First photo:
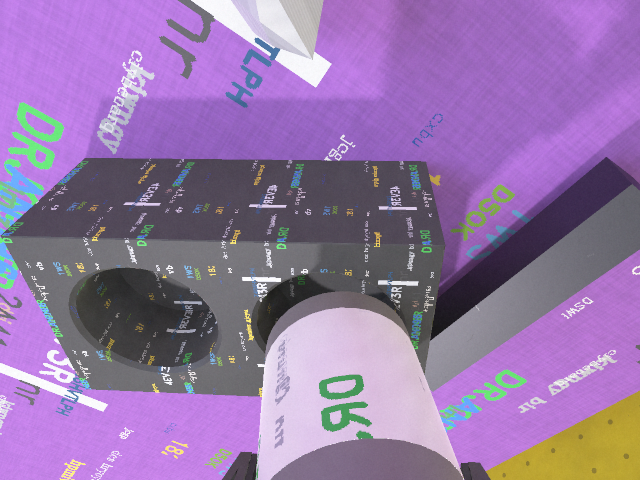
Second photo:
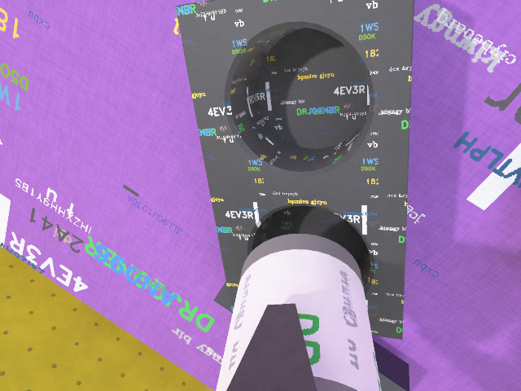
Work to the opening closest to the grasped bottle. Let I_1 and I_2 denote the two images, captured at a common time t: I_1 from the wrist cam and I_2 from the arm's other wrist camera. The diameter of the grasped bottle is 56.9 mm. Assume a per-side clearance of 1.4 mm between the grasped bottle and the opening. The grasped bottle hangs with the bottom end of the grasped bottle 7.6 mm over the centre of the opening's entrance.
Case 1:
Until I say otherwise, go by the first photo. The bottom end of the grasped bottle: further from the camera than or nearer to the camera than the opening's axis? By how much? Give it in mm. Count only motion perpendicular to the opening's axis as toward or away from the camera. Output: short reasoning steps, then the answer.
The first photo: leading end at (337, 350), opening at (328, 331)
The second photo: leading end at (300, 278), opening at (307, 262)
Let g be the gap along the axis, d the offset away from the first photo's camera, and s the offset to the right in the first photo
s ≈ 4.4 mm
In the first photo it looks 6.9 mm out along the axis: 0.74 g + 0.67 d - 0.01 s = 6.9
In the second photo it looks -0.5 mm across the axis (right is positive): -0.95 d + 0.3 s = -0.5
Solving: g = 7.6 mm, d = 1.9 mm
Answer: further, 1.9 mm
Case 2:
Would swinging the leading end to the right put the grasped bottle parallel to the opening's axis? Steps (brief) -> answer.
Leading end at (337, 350)
50 mm back along its center line: (353, 456)
If it were straight, that would be at (330, 476)
The difference has a component of 21.1 px to the right
At about 3.28 px/mm, that's 21.1 / 3.28 = 6.4 mm
Its back end leans asin(6.4 / 50) = 7° that way, so its leading end points to the left
Answer: yes
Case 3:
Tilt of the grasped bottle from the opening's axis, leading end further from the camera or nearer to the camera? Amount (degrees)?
further, 12 degrees
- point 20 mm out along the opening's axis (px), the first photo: (324, 371)
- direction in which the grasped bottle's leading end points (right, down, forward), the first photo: [-0.08, -0.42, 0.90]
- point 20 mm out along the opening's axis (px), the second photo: (298, 287)
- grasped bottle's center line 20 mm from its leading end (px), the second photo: (299, 310)
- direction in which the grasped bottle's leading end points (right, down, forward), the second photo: [0.09, -0.52, 0.85]
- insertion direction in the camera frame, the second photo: [0.30, -0.40, 0.87]
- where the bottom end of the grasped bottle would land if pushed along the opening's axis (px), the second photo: (304, 269)
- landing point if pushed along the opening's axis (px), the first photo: (338, 335)
